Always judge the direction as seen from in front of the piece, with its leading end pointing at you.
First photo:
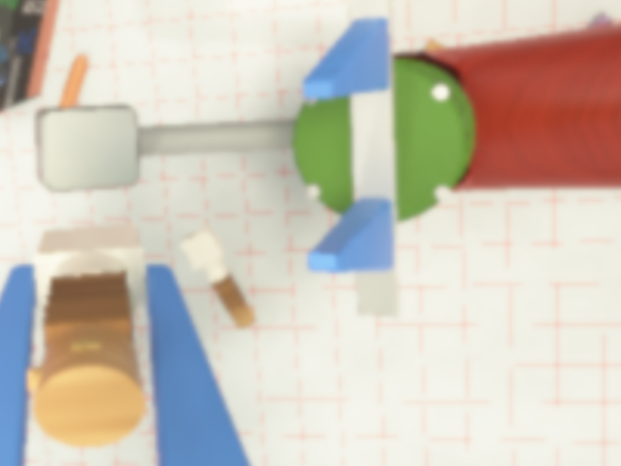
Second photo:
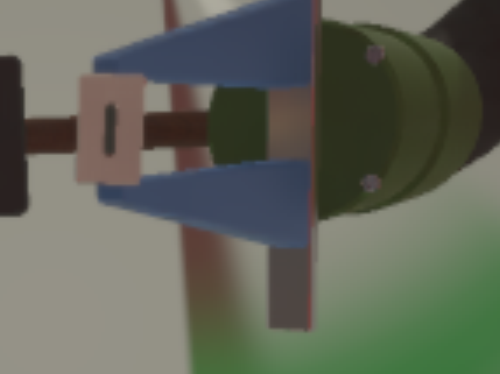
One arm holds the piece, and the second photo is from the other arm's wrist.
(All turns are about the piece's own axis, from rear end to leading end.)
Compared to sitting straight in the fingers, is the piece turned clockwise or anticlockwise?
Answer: clockwise
